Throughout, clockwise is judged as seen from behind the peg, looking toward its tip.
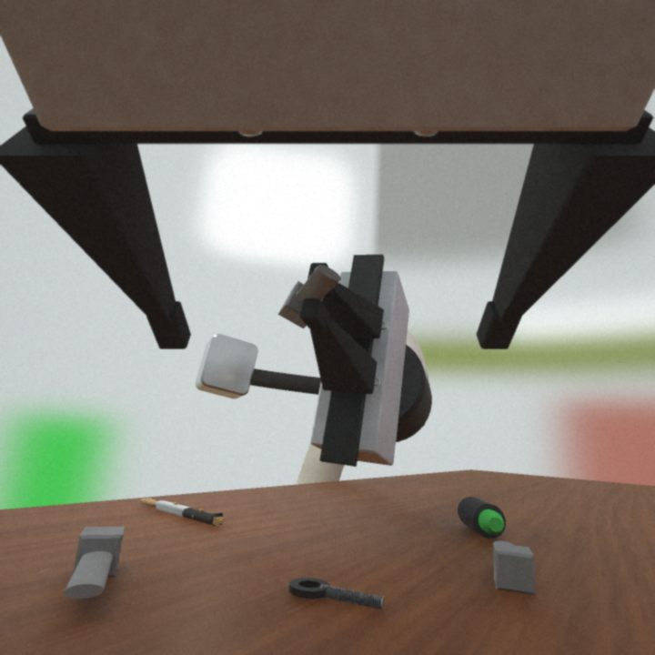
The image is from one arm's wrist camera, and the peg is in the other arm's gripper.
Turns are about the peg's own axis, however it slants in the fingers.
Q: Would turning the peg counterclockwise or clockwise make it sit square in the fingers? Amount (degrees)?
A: Clockwise, 15 deg

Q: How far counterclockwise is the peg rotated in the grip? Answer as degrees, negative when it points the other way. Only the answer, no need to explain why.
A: +15
